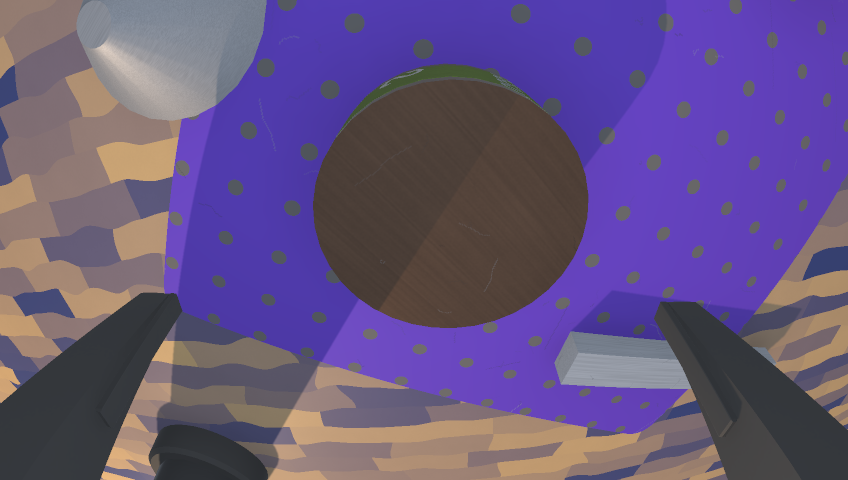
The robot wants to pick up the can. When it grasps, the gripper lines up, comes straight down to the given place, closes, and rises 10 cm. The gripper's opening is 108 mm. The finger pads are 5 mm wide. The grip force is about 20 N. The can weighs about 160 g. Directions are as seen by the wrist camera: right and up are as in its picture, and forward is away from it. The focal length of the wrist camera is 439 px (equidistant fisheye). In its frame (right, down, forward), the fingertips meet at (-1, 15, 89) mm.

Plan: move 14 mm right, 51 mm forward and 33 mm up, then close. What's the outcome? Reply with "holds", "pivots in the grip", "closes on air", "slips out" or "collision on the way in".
holds
